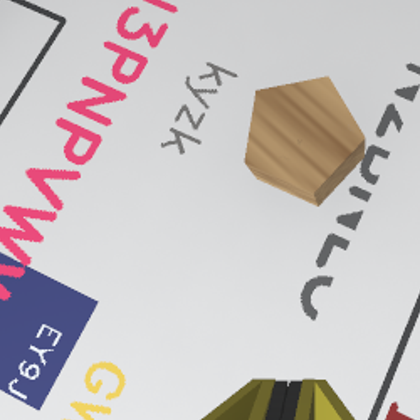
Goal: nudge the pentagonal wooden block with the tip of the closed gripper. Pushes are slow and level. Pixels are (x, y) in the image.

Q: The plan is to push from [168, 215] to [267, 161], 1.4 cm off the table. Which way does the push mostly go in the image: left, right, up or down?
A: right

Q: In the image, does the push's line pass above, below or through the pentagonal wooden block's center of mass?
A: Through it

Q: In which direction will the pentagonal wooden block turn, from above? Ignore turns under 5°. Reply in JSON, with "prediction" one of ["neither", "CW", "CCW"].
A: {"prediction": "neither"}
